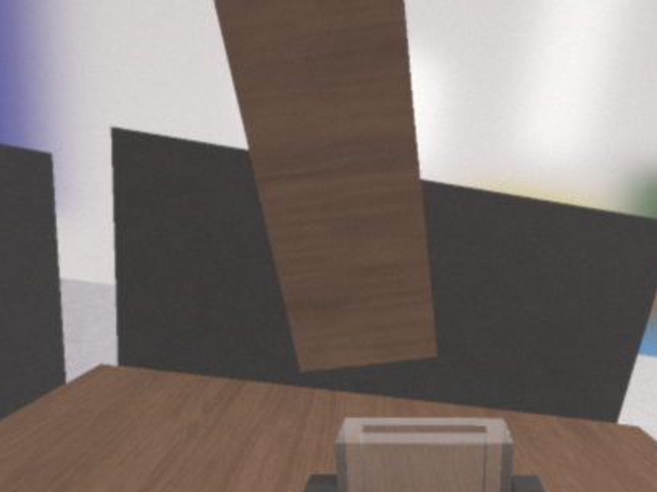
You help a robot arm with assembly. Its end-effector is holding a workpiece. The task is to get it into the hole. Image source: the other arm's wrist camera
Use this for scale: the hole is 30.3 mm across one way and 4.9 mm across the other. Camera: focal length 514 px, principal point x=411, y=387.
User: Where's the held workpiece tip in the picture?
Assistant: x=369, y=361
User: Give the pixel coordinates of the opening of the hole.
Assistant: x=423, y=429
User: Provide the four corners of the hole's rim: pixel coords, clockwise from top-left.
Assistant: x=362, y=425, x=485, y=425, x=487, y=433, x=360, y=433
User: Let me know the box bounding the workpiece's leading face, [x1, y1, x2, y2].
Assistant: [300, 350, 437, 372]
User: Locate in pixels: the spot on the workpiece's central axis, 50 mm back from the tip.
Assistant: x=325, y=93
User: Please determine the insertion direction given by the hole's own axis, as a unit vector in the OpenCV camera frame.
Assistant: [0.01, 0.95, 0.31]
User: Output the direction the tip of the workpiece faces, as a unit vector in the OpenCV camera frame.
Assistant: [0.11, 0.87, 0.47]
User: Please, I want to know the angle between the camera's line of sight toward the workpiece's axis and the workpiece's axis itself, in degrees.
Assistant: 65 degrees
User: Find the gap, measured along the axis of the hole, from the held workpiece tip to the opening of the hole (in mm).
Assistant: 19.7 mm
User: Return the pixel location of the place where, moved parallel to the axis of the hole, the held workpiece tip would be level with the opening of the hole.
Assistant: x=372, y=445
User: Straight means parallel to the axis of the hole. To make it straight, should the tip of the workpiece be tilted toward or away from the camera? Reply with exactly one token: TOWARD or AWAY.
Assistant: TOWARD
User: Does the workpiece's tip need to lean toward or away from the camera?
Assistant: It needs to lean toward the camera.
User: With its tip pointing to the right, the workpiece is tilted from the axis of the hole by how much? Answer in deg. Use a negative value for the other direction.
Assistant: 6
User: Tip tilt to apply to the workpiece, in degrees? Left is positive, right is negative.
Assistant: +6°
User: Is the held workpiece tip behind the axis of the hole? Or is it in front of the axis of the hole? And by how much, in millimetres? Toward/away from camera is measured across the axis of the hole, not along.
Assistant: in front, 9.2 mm
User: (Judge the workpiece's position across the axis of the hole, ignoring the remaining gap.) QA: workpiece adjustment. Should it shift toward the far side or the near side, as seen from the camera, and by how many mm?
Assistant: Far side, 9.2 mm
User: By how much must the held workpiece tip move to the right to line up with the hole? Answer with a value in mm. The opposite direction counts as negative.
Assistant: 12.1
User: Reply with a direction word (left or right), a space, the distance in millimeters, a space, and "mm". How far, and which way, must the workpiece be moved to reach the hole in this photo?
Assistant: right 12.1 mm
